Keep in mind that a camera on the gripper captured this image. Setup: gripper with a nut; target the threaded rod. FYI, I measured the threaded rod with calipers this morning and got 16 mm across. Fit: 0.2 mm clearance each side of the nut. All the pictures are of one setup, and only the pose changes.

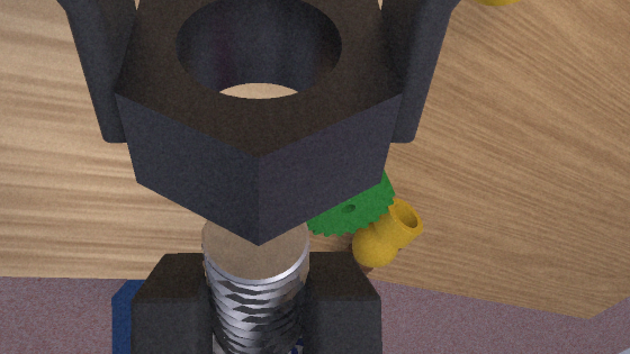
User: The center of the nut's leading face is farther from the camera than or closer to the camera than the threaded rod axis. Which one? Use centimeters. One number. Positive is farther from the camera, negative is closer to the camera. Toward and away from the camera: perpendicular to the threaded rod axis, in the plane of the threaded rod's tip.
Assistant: -0.17
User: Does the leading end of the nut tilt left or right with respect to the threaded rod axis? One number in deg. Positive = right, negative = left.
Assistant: 0
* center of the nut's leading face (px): [258, 131]
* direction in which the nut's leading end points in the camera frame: [0.00, 0.73, 0.68]

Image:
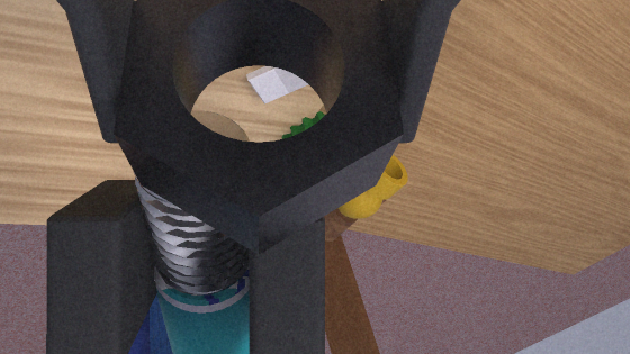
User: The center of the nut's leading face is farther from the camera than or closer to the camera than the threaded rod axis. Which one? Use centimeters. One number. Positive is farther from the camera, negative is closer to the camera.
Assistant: -0.30
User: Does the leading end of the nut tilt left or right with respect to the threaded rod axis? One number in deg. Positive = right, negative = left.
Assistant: 2
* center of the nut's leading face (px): [258, 125]
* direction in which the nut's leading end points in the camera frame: [0.00, 0.51, 0.86]

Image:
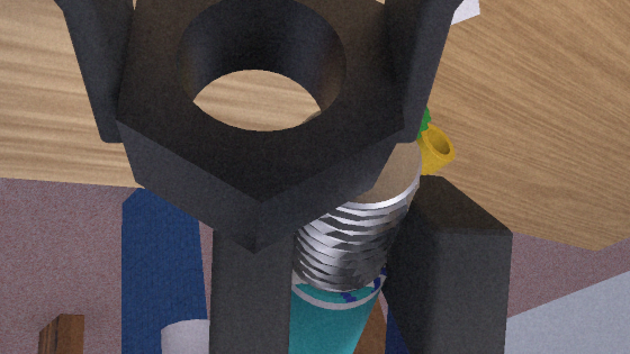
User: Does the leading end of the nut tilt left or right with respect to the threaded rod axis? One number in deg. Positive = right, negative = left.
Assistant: -3
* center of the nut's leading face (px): [255, 126]
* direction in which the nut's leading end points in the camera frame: [-0.05, 0.57, 0.82]

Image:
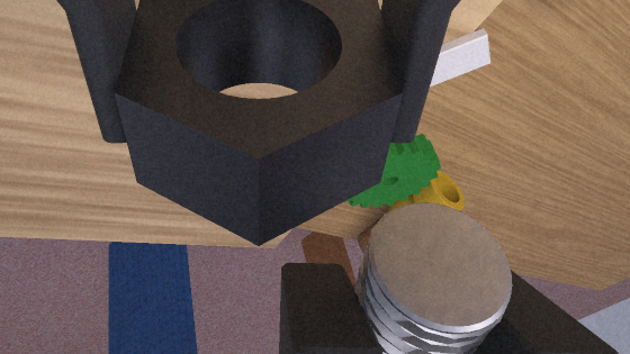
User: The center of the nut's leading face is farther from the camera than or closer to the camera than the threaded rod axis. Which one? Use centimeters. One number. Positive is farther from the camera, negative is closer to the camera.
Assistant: 0.52
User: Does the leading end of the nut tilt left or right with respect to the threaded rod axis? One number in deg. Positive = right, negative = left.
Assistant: 1
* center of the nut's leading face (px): [258, 131]
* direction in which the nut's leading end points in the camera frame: [0.00, 0.73, 0.68]

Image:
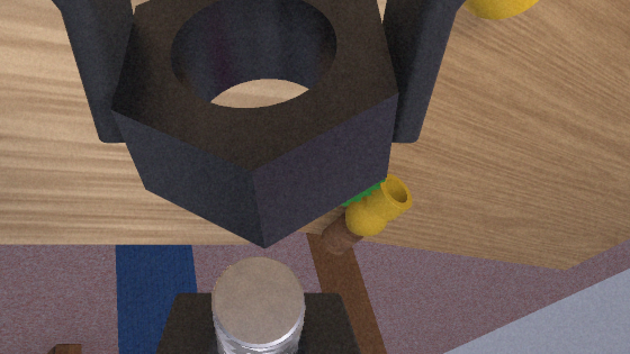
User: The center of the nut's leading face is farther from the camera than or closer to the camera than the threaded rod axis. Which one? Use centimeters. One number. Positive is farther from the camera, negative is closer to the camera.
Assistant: 0.23
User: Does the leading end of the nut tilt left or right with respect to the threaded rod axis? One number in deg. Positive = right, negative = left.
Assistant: 5
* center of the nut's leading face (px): [264, 130]
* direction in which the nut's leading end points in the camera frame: [0.09, 0.69, 0.72]

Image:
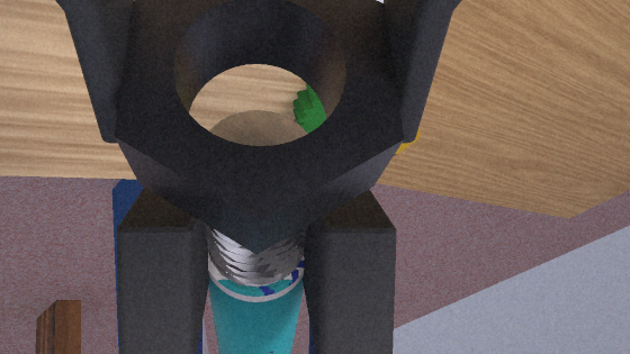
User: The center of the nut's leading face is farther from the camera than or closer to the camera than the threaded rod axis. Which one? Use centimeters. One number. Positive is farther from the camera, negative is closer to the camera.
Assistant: -0.01
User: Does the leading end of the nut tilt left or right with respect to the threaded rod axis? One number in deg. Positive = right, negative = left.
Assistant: -1
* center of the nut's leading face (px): [257, 124]
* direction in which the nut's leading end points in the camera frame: [-0.02, 0.49, 0.87]

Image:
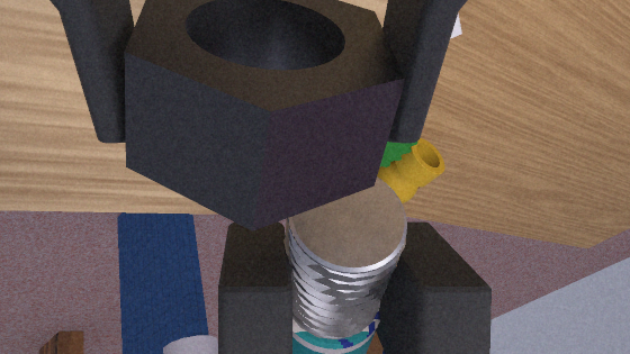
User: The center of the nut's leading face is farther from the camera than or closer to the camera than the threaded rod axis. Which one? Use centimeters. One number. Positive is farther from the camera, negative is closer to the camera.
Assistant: 0.05
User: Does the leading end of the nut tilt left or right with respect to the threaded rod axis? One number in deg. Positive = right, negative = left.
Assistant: -4
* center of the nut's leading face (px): [251, 135]
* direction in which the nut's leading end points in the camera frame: [-0.11, 0.85, 0.51]

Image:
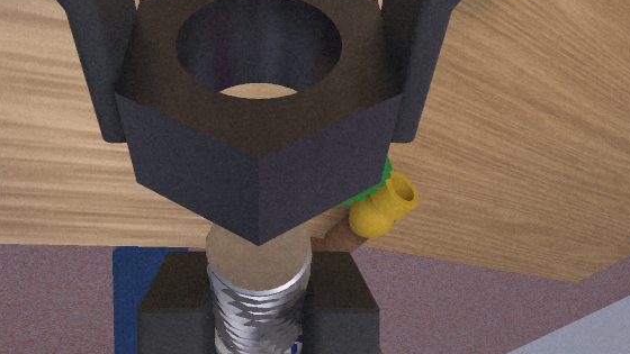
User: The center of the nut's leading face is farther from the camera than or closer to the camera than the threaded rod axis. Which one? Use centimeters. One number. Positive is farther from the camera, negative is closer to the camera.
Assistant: 0.00
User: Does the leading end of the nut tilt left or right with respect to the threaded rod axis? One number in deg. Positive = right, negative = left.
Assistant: 0
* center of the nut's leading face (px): [258, 131]
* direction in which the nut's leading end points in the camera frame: [0.00, 0.73, 0.68]
